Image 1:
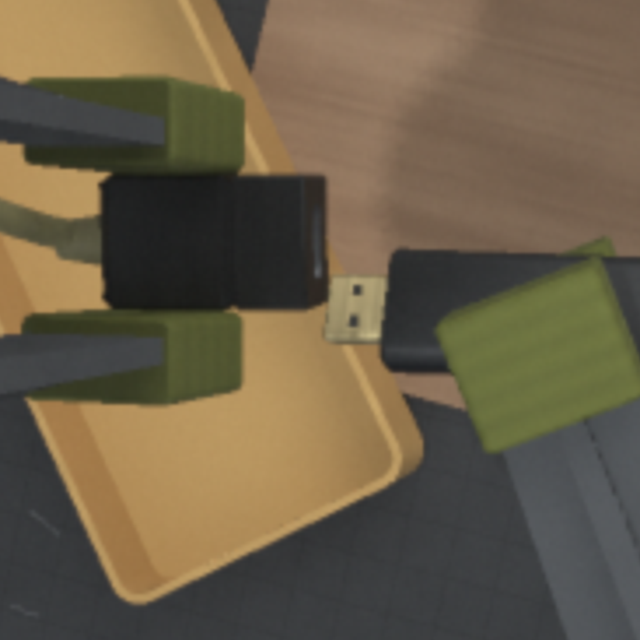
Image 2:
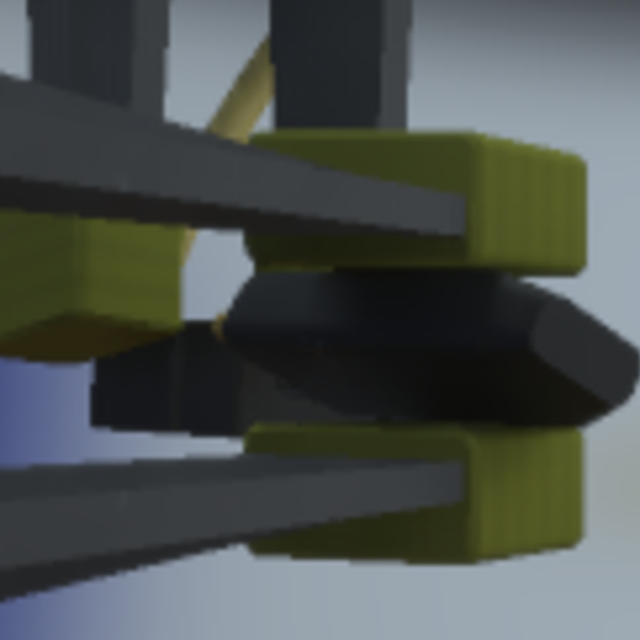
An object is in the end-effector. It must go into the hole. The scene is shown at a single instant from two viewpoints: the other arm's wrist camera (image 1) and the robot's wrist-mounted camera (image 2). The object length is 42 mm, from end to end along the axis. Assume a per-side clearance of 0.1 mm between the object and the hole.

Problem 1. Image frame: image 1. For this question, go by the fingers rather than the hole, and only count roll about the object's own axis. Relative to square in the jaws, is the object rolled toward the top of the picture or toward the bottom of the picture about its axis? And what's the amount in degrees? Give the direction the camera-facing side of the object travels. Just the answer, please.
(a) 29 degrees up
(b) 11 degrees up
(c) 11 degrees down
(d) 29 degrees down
a

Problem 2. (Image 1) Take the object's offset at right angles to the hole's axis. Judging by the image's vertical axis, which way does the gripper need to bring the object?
Up

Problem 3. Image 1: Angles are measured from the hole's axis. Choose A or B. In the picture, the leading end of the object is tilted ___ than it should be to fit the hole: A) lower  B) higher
B

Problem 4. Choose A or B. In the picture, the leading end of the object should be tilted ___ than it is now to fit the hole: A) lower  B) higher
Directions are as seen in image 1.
A

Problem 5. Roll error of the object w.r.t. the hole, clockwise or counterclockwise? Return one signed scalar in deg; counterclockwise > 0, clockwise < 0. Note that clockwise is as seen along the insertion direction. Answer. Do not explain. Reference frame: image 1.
-25

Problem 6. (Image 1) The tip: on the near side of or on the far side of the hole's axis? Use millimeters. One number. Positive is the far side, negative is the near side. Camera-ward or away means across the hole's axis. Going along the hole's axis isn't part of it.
-2.1

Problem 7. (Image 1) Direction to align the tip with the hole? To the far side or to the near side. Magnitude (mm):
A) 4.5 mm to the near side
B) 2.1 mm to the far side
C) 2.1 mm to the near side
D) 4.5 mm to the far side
B

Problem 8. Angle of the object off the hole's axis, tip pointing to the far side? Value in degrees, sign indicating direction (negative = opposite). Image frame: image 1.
0

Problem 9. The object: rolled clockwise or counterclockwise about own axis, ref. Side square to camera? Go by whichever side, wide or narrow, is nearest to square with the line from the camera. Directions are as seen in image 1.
Clockwise

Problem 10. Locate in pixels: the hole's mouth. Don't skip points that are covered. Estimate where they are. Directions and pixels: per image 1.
(317, 241)

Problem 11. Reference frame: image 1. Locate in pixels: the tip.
(329, 308)

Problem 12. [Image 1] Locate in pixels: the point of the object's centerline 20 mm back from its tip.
(503, 314)

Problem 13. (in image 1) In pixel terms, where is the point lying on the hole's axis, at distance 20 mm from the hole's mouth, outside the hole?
(488, 242)

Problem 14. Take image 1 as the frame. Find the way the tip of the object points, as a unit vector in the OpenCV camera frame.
[-1.00, -0.04, 0.03]

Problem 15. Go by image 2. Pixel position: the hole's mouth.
(326, 385)

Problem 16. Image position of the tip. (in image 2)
(257, 345)

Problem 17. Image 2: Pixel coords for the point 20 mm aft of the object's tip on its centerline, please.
(403, 348)

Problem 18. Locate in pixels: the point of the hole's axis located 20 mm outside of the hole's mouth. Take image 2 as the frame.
(477, 391)

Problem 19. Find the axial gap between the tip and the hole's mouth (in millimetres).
2.0 mm

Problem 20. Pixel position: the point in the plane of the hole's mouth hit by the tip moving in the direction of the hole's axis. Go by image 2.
(243, 345)

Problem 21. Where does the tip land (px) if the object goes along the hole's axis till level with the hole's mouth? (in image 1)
(311, 307)
